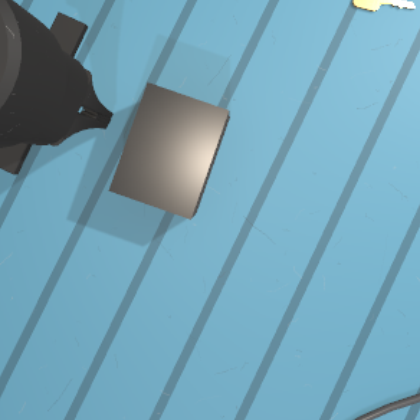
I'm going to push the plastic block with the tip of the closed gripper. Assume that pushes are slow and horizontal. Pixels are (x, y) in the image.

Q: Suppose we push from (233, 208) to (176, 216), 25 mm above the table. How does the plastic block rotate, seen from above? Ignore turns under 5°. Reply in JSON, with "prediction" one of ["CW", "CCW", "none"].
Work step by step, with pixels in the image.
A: In the image, it goes mostly left.
The center of mass is at (173, 151).
The push's line passes below the center of mass.
Pushing left, below the center of mass, turns it clockwise.
Answer: {"prediction": "CW"}
